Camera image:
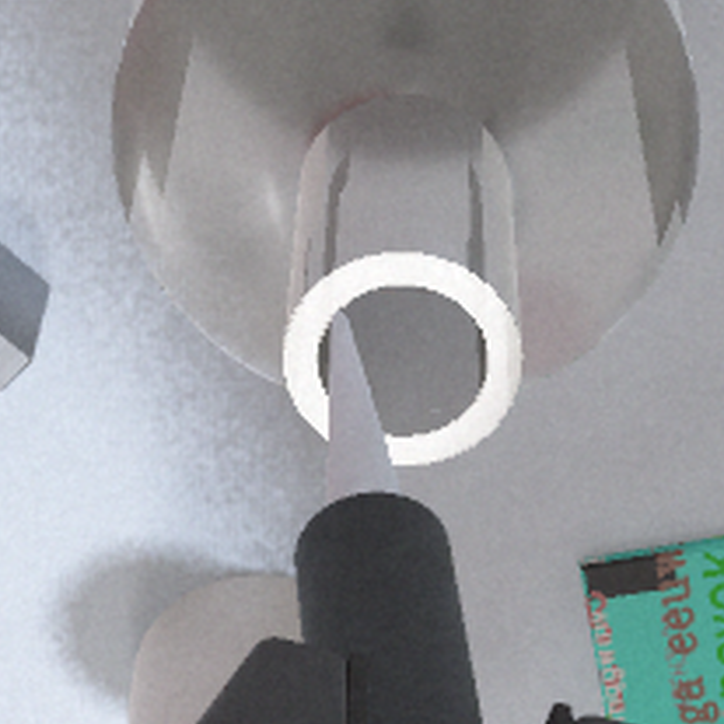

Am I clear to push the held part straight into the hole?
No. Tilt the held part's tail end 6° to the left and 3° nearer to the camera, pivoting on its tip. Move the held part 5.2 mm to the right and 7.8 mm further from the camera. Then slide it straight in.
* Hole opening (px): x=402, y=362
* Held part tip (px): x=338, y=318
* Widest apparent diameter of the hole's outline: 171 px
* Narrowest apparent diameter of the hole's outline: 151 px
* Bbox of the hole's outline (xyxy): [317, 285, 487, 436]
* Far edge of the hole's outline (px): x=399, y=436
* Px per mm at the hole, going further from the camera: 10.9
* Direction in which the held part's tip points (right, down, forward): [-0.10, -0.69, 0.71]
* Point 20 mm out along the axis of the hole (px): x=401, y=496
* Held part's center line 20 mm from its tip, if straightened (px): x=330, y=456
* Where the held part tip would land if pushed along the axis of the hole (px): x=341, y=272
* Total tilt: 7°
